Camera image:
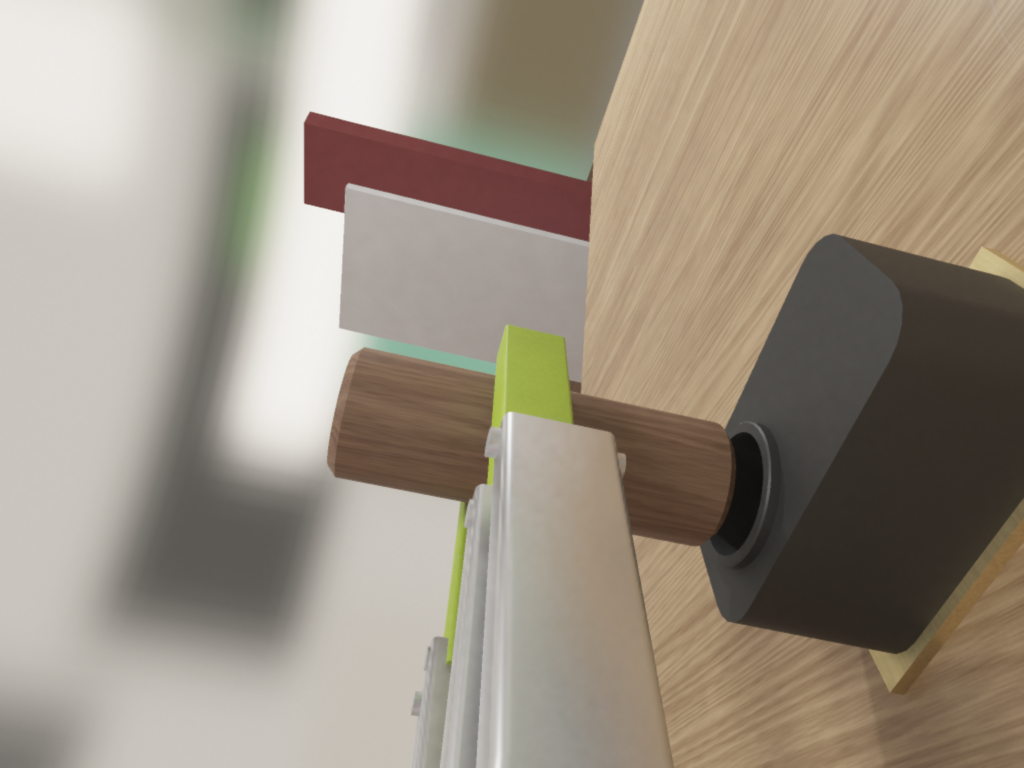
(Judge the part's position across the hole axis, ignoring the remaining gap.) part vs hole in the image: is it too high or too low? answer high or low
high
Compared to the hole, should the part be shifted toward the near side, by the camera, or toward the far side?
Toward the far side, 2 mm.
